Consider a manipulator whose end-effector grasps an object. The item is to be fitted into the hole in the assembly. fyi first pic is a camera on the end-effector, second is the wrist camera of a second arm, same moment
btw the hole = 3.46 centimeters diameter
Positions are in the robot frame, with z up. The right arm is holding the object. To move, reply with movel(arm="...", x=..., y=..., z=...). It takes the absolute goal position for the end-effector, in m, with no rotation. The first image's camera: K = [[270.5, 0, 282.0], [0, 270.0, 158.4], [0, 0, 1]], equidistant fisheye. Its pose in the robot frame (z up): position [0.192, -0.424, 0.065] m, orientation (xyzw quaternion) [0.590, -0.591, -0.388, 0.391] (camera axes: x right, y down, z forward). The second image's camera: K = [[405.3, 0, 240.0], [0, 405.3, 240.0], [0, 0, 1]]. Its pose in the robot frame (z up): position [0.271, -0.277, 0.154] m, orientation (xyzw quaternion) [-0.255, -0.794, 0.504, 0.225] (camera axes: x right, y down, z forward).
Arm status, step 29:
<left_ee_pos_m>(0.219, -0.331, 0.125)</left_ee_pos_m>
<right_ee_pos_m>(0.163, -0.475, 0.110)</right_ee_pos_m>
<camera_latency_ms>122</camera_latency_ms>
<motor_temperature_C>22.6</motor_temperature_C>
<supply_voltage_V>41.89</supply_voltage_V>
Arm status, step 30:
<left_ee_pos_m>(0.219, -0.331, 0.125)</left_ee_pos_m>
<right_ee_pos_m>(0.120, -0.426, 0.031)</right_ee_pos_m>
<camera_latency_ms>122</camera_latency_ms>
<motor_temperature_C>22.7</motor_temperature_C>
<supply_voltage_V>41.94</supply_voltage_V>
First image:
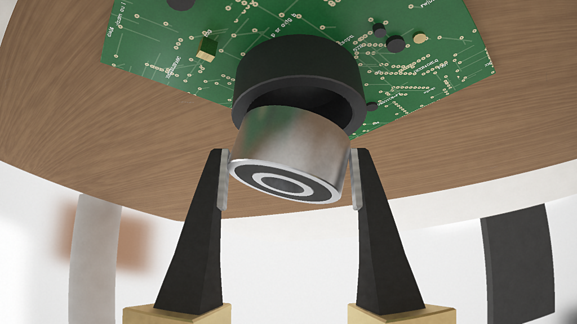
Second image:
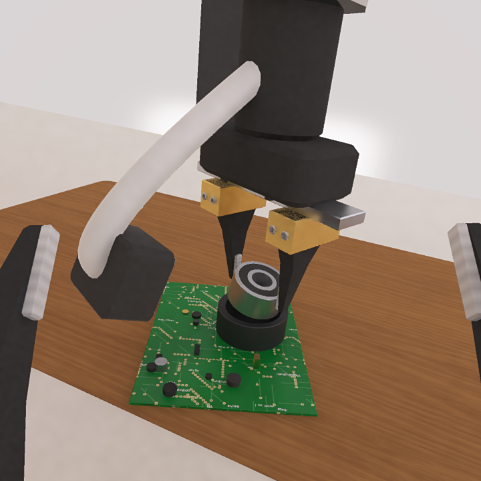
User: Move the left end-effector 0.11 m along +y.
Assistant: movel(arm="left", x=0.219, y=-0.221, z=0.125)
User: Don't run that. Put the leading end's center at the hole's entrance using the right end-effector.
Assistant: movel(arm="right", x=0.118, y=-0.427, z=0.024)
